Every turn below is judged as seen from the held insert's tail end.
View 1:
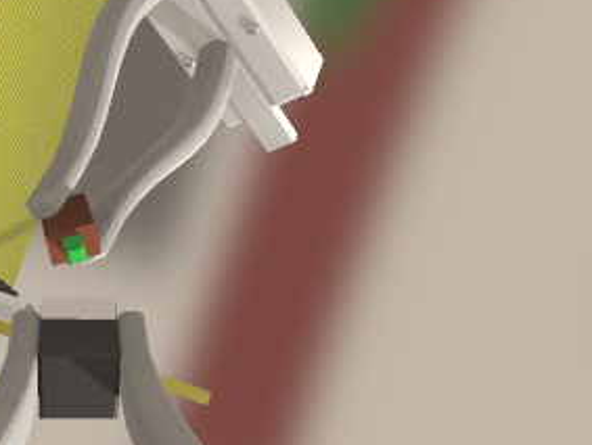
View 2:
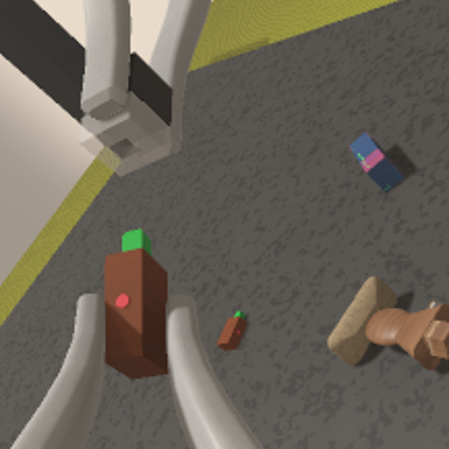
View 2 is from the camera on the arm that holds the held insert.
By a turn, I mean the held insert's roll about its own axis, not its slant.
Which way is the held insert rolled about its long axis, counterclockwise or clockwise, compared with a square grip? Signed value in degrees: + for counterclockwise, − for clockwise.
26

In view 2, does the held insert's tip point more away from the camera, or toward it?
away

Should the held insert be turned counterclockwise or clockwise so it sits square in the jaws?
clockwise
